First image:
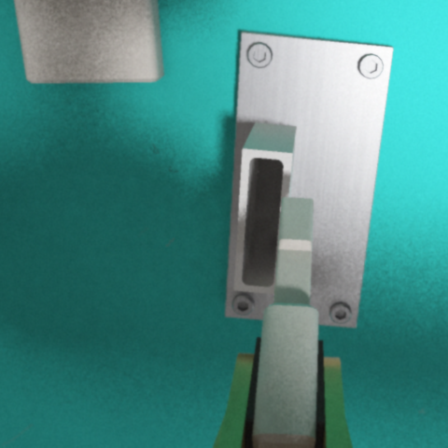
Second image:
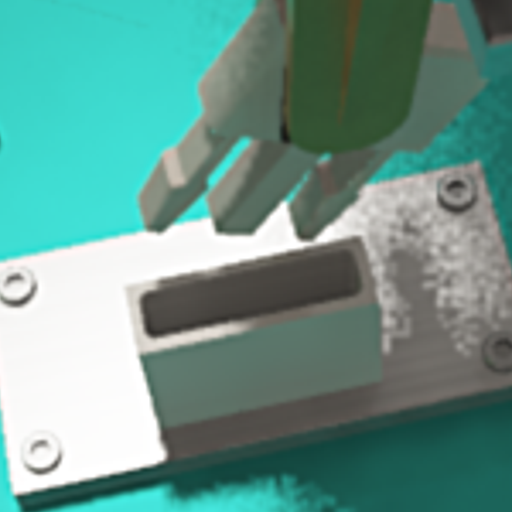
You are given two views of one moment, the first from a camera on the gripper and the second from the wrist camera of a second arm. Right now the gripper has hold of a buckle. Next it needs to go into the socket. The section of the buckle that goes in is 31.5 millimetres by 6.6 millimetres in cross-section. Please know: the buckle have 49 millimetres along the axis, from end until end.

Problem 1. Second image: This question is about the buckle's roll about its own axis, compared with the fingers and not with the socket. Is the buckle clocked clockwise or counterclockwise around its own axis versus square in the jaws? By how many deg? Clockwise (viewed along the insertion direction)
0 degrees
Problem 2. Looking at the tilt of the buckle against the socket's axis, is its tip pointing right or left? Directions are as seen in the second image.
Left
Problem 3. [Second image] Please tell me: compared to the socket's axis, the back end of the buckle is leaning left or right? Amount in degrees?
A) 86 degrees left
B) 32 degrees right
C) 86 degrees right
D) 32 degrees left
B
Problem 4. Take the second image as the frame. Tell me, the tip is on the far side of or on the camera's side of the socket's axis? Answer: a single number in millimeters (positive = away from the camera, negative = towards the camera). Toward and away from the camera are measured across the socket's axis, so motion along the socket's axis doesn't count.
+8.3
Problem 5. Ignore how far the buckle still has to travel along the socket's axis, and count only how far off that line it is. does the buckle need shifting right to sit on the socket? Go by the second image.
yes
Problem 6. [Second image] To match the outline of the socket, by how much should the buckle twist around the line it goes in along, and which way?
Clockwise, 2°.
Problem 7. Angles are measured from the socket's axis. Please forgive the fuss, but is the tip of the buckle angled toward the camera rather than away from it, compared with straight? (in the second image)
Yes
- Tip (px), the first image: (296, 237)
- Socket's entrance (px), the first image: (262, 224)
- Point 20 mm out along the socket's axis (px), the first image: (253, 260)
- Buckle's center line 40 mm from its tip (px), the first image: (285, 419)
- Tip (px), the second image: (227, 219)
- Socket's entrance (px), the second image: (250, 293)
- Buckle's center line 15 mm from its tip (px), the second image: (275, 162)
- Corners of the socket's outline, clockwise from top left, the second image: (136, 293), (353, 246), (365, 293), (145, 341)
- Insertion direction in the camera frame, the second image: [0.05, 0.51, 0.86]
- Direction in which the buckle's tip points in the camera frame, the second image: [-0.47, 0.57, 0.68]
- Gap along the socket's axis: 8.6 mm
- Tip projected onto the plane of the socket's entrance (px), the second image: (231, 246)
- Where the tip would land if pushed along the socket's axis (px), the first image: (297, 222)
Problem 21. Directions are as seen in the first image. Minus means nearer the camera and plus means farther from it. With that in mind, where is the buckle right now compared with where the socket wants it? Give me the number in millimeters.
-1.9 mm
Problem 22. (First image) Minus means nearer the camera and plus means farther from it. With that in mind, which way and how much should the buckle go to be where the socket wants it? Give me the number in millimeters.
+1.9 mm
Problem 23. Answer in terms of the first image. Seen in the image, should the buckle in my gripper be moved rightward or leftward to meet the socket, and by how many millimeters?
Leftward, 8.2 mm
